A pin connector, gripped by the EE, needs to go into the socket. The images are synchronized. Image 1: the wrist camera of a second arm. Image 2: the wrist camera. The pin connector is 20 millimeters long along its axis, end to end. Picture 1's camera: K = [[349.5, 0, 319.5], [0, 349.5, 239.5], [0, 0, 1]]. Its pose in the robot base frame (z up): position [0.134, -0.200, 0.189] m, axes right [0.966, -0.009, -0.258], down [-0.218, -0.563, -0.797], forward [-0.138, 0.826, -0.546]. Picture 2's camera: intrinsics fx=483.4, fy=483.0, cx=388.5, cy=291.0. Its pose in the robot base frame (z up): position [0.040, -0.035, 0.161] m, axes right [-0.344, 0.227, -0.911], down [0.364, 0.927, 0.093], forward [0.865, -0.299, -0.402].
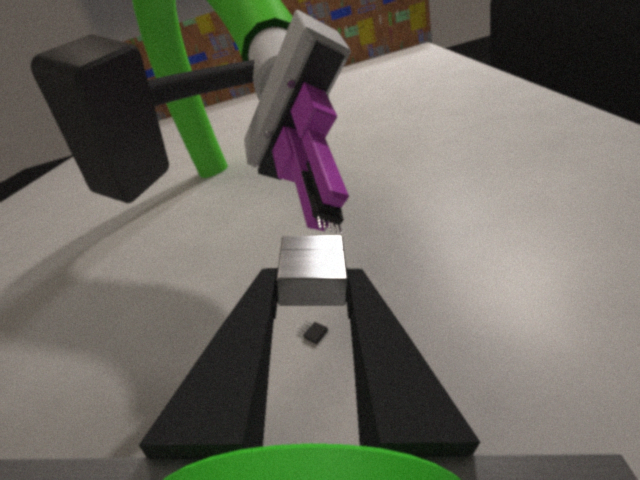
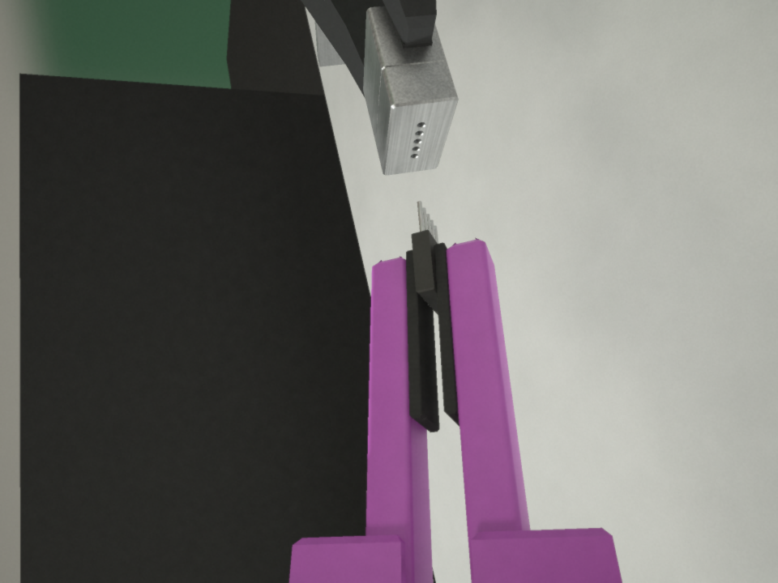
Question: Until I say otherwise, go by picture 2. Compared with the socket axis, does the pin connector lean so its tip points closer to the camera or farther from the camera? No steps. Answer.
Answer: farther
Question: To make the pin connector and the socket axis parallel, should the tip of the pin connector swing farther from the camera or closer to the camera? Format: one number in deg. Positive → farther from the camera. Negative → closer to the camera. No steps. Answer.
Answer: -7.9
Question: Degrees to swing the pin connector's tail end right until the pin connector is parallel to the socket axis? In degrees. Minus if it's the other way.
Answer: 7.3
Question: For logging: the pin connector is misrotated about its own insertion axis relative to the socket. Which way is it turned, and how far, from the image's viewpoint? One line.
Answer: counterclockwise 26.4 degrees
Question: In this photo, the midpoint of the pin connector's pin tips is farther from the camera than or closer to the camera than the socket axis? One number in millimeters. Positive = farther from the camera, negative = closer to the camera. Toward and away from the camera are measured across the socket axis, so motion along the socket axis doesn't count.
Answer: 7.4
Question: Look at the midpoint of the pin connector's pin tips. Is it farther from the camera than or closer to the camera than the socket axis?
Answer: farther
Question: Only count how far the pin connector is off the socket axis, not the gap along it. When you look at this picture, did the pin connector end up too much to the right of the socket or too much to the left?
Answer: left
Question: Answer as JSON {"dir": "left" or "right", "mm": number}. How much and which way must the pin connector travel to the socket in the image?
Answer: {"dir": "right", "mm": 1.9}
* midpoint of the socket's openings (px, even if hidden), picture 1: (312, 249)
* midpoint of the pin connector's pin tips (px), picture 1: (330, 231)
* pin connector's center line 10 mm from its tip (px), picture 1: (327, 215)
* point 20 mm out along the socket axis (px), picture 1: (312, 221)
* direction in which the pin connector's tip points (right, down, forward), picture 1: [0.11, 0.70, -0.70]
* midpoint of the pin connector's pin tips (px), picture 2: (427, 215)
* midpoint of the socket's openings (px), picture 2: (417, 141)
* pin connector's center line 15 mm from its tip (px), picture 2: (433, 278)
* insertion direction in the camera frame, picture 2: [-0.20, -0.93, 0.31]
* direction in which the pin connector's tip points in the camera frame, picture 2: [-0.05, -0.91, 0.42]
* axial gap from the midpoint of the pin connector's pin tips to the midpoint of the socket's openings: 12.9 mm
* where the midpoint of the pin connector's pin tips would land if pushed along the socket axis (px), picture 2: (413, 163)
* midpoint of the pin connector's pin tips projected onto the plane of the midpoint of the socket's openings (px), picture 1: (332, 249)
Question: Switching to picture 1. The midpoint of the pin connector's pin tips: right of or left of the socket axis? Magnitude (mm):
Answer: 7.6 mm right
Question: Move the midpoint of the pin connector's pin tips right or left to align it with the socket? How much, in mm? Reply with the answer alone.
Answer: 7.6 mm left
